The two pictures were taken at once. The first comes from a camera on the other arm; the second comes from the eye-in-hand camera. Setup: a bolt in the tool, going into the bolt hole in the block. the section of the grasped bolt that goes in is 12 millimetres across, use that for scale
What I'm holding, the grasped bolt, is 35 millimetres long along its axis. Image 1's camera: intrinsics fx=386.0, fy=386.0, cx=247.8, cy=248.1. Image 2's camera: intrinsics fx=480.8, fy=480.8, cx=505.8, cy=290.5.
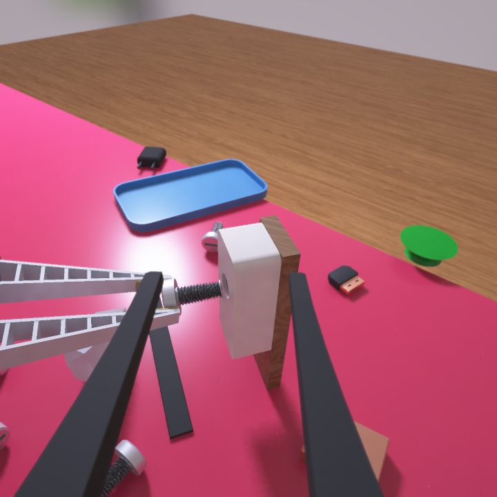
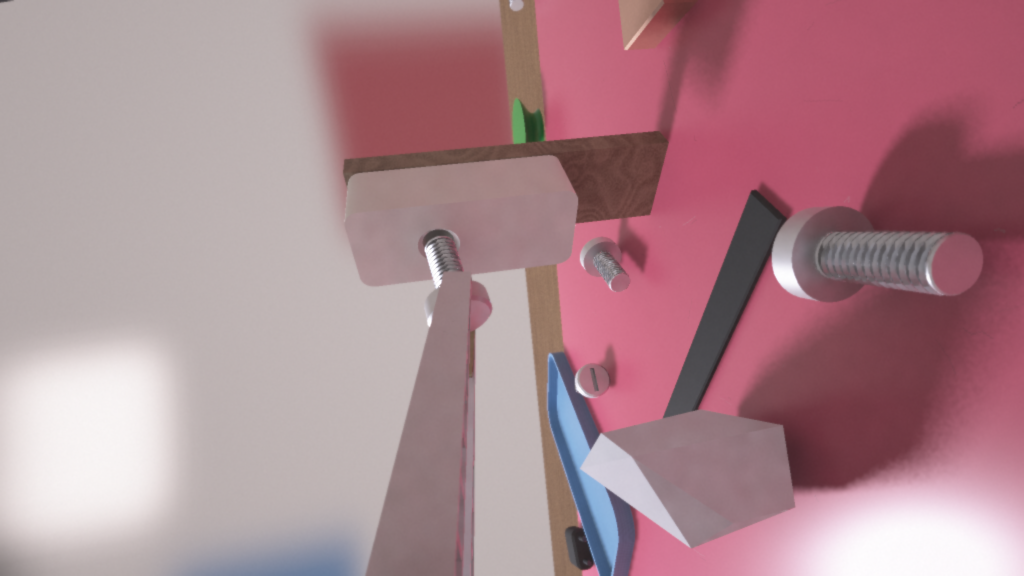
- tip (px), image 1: [221, 288]
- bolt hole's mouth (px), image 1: [225, 285]
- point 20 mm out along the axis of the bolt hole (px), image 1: [193, 291]
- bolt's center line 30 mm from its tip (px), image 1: [173, 297]
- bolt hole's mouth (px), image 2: [439, 245]
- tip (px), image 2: [439, 245]
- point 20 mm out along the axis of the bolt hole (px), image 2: [443, 279]
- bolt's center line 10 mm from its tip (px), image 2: [445, 265]
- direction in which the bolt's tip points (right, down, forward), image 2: [-0.29, -0.77, 0.57]
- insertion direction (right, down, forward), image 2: [-0.18, -0.70, 0.70]
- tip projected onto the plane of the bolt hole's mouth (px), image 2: [439, 241]
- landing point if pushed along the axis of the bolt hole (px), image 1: [226, 287]
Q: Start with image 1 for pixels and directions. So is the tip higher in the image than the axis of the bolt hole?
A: no
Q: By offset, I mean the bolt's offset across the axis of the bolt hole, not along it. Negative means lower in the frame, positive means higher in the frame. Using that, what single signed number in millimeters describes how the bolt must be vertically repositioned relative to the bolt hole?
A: +2 mm
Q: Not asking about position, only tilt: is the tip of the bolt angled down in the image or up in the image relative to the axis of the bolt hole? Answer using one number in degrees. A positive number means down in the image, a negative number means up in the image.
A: +1
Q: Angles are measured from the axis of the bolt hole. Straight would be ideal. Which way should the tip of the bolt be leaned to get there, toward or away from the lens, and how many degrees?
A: Away from the lens, 11°
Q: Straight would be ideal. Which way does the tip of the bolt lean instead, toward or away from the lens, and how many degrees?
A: Toward the lens, 11°
